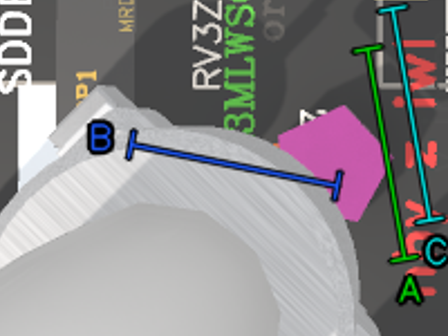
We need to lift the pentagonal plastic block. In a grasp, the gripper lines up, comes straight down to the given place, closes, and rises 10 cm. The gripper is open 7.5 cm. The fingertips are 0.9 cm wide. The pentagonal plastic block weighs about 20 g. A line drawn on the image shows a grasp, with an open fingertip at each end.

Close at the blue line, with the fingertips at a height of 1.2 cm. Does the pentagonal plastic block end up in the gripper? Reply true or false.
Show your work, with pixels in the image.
Open fingertips: (131, 144) and (337, 185)
Way in: a finger hits the pentagonal plastic block at (340, 175).
Answer: false
